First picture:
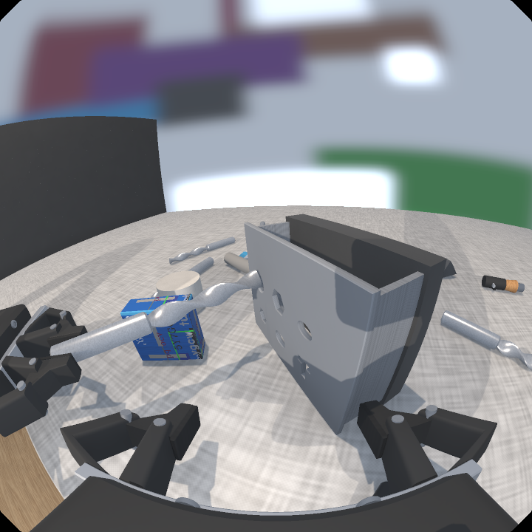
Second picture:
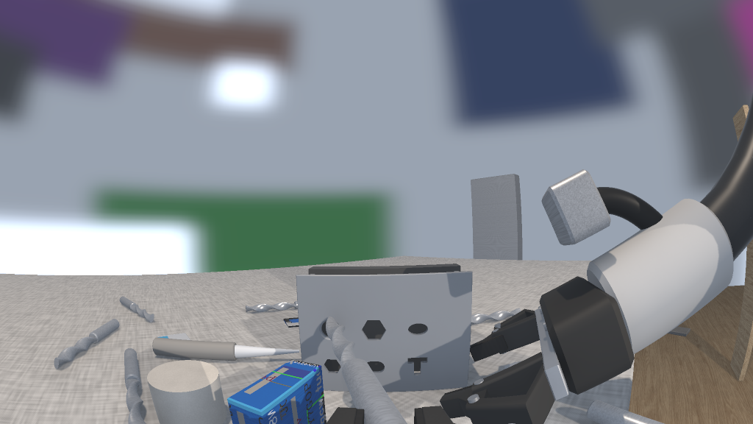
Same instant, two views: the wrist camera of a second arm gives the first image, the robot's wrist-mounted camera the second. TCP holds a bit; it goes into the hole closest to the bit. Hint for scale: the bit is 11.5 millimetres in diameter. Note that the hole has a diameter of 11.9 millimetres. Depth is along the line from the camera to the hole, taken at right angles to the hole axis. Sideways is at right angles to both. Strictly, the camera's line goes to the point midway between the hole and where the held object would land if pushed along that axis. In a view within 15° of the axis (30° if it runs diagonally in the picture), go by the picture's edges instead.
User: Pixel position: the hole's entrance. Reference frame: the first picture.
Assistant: x=259, y=282

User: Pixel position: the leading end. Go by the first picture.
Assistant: x=257, y=278

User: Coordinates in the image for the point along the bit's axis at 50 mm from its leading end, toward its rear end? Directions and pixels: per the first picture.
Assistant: x=182, y=308

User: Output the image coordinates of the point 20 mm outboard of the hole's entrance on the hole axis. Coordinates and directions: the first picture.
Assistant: x=229, y=290

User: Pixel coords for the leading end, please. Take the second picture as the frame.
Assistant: x=333, y=324

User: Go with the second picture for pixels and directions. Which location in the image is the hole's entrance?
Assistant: x=330, y=329

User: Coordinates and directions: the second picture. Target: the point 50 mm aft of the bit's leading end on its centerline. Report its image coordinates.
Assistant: x=347, y=353

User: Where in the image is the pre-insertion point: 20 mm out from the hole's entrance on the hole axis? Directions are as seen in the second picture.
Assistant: x=323, y=340

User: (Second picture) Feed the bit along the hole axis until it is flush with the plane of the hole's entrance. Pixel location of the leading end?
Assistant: x=333, y=323

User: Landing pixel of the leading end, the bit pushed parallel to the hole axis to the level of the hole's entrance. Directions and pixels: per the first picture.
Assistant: x=260, y=277

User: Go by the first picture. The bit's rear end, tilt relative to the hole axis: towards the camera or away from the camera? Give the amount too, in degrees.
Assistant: Towards, 16°

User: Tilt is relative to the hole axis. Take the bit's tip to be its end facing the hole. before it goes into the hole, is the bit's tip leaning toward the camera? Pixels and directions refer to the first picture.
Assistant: no

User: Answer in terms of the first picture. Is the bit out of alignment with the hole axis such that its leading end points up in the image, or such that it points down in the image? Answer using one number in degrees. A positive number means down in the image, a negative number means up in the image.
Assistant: -7

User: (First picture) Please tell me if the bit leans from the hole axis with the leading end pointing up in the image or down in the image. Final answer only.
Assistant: Up

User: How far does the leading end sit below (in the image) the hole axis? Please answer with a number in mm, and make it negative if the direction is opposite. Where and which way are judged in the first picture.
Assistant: -3

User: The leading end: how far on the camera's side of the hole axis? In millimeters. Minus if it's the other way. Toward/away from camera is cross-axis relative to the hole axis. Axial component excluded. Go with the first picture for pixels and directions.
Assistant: 4
